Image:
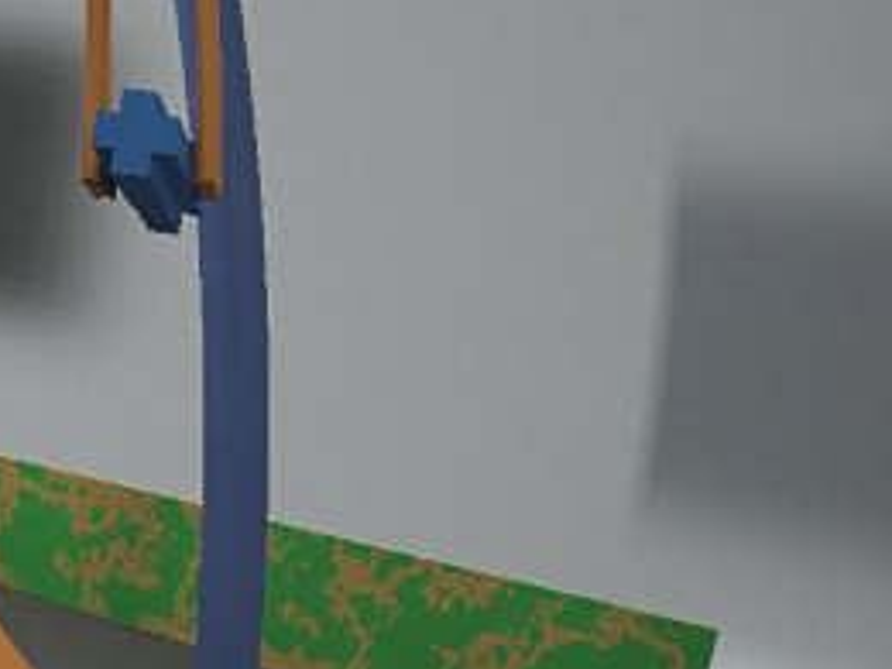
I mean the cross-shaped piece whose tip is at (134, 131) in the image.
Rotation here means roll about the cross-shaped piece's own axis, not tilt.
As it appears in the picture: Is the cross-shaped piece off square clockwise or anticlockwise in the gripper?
clockwise

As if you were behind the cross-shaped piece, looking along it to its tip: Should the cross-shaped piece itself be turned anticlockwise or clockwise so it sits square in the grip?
clockwise
